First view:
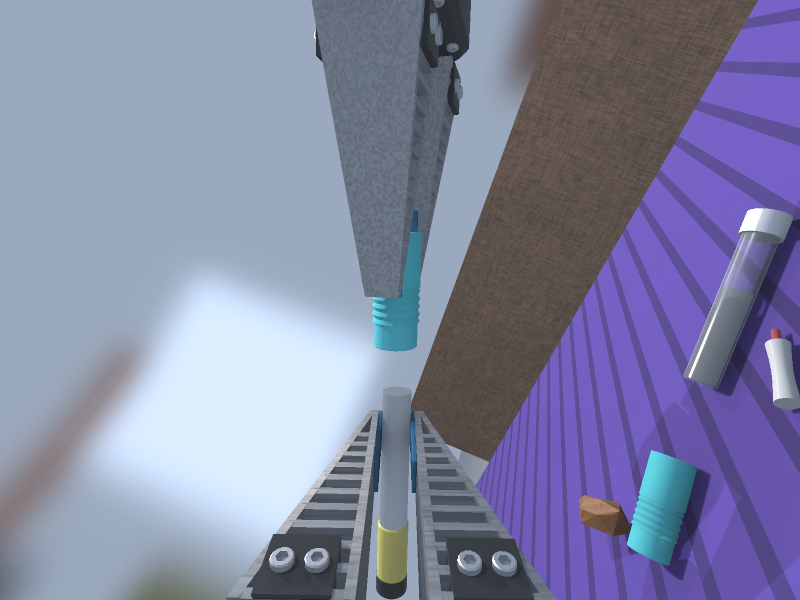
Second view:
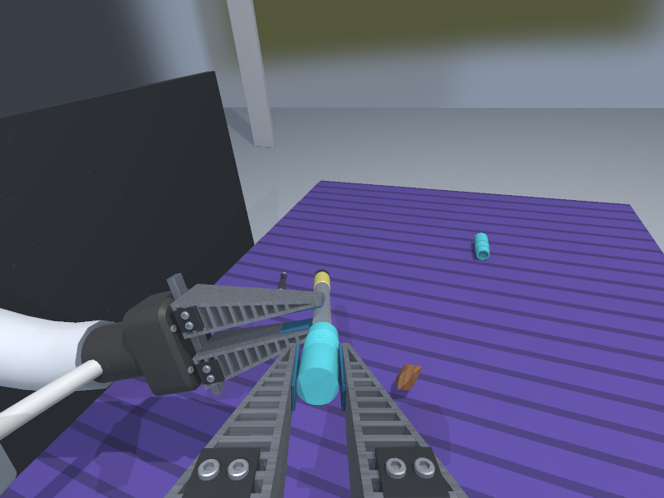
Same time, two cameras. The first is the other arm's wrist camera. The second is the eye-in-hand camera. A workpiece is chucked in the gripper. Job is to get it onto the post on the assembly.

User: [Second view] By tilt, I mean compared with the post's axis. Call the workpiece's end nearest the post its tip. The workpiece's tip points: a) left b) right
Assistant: b
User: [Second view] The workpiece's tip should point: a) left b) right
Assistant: a
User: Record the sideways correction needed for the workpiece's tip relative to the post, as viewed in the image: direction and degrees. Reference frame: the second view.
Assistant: Left, 3.4°
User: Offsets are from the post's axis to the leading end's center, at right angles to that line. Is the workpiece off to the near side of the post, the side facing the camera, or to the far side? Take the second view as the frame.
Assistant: near
